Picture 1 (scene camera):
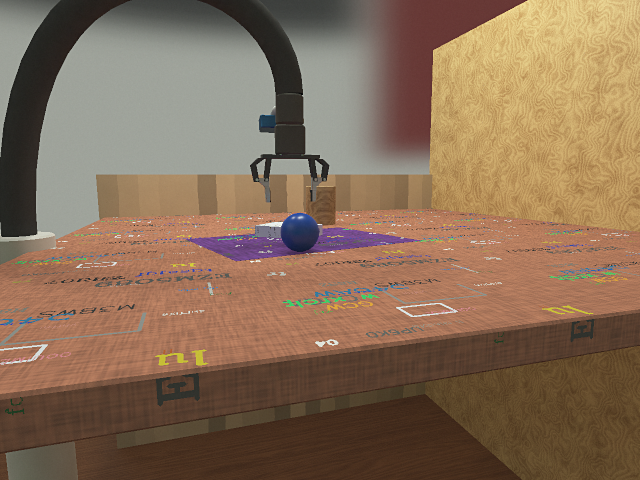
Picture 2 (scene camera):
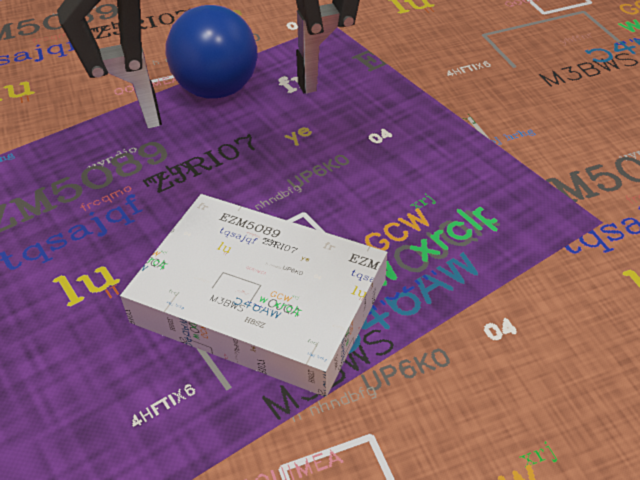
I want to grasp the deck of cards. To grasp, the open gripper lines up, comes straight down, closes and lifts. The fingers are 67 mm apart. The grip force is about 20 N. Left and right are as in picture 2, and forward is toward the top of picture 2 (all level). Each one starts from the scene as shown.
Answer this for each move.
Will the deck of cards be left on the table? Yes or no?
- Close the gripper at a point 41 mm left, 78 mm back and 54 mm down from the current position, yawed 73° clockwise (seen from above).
Yes
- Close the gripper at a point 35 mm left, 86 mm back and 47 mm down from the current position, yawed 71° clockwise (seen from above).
Yes
